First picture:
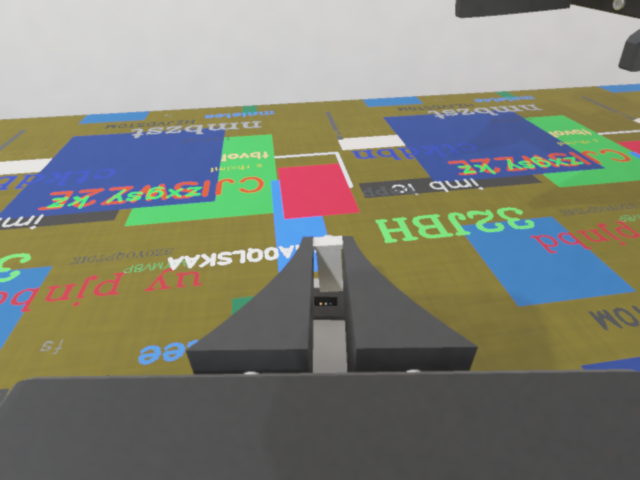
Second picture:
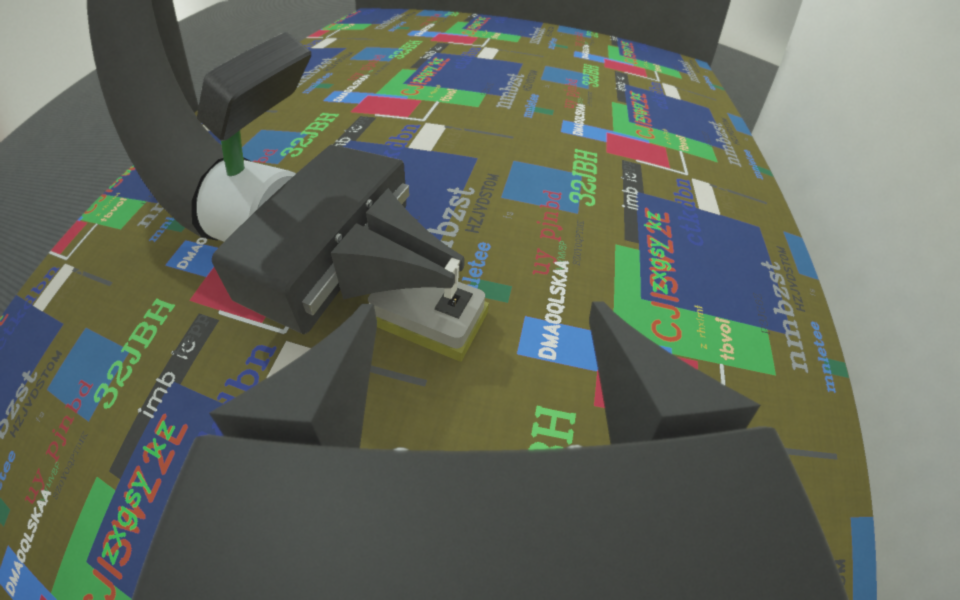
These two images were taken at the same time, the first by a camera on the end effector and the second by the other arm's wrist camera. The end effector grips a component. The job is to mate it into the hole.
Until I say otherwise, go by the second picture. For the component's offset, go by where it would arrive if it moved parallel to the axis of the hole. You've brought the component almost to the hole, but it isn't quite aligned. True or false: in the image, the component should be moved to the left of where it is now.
False
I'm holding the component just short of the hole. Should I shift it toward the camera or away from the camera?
I should shift it away from the camera.
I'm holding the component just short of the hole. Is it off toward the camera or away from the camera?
It's off toward the camera.
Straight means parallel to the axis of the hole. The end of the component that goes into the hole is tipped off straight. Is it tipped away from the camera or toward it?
toward
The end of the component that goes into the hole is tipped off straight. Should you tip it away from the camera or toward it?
away
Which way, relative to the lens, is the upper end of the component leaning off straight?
Away from the lens
